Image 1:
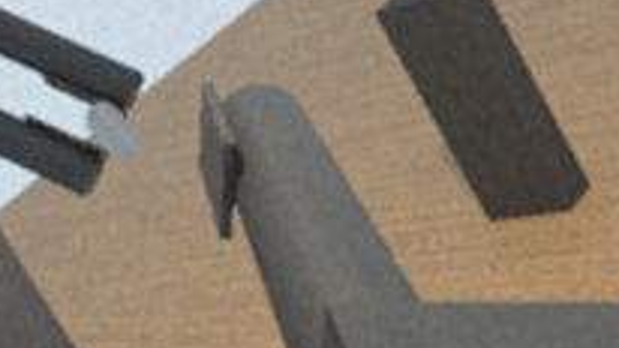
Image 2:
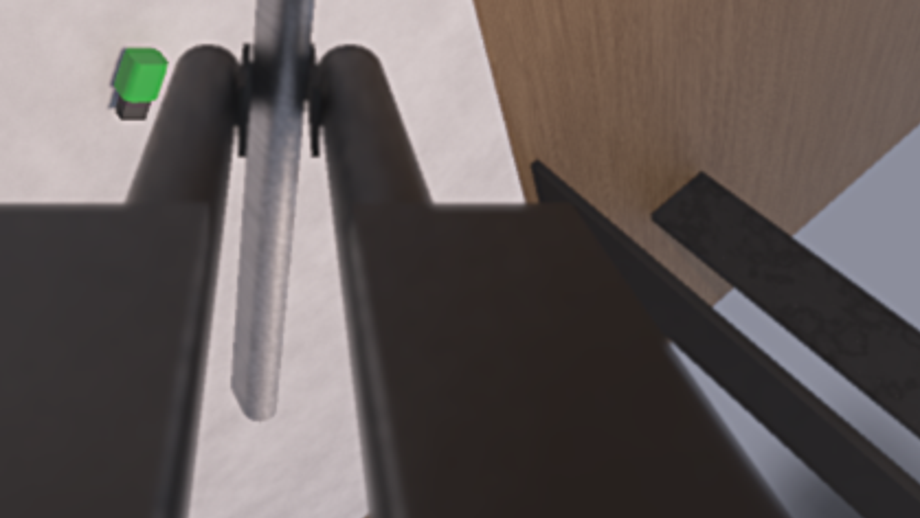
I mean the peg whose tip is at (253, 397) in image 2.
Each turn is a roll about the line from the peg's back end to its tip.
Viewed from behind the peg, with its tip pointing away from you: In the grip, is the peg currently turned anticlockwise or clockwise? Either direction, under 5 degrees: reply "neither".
Anticlockwise
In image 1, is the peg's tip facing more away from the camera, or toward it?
Toward
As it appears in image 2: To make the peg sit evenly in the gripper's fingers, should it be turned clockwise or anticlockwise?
Clockwise
